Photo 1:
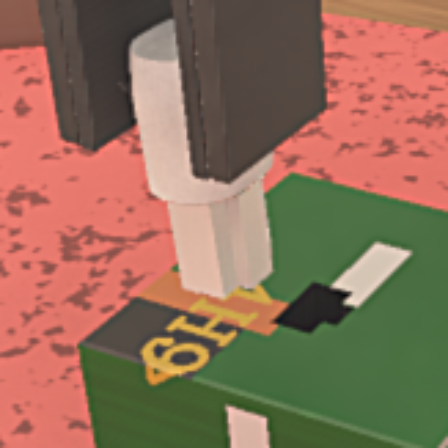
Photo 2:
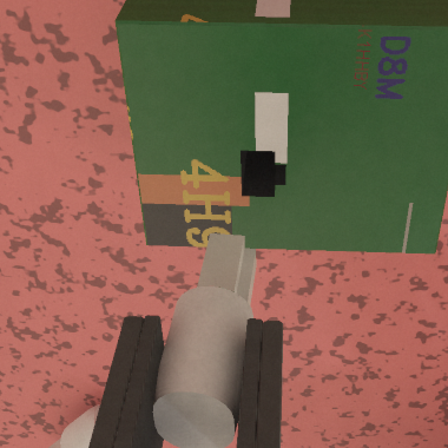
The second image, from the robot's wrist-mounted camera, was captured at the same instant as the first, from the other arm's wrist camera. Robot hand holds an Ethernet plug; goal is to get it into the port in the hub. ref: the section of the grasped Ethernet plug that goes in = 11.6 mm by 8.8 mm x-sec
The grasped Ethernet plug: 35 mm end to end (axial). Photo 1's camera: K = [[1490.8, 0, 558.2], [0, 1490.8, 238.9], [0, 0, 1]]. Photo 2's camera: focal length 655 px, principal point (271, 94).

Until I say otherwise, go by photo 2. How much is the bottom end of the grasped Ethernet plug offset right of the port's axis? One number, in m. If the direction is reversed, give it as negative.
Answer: -0.0041
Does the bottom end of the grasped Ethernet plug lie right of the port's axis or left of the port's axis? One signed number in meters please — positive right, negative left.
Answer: -0.0041
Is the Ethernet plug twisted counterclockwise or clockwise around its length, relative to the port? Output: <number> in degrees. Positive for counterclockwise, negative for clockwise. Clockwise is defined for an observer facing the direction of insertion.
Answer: 0
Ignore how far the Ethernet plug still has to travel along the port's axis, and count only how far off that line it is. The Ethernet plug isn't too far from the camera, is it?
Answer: Yes, it is.
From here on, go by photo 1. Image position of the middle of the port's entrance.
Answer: (312, 307)
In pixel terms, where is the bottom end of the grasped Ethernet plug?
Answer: (228, 273)
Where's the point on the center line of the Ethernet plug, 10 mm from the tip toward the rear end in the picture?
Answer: (218, 209)
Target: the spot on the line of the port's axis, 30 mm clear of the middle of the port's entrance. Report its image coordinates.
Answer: (299, 122)
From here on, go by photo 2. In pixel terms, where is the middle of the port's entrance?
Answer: (258, 174)
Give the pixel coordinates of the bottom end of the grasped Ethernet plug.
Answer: (228, 255)
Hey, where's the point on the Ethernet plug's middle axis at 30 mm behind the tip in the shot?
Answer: (199, 395)
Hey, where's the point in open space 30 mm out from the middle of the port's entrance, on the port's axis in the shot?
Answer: (247, 292)
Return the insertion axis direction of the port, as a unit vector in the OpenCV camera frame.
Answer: [0.04, -0.54, 0.84]
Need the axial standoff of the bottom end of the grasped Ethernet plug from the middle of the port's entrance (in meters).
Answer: 0.0110 m
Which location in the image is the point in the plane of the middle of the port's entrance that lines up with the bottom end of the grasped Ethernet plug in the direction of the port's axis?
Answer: (233, 216)
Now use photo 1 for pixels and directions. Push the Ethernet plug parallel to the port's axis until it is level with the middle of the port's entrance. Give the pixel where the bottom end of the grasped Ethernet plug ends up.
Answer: (235, 339)
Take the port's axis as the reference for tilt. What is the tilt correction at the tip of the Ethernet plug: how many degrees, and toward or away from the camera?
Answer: 2° away from the camera
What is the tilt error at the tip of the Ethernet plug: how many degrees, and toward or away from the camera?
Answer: 2° toward the camera
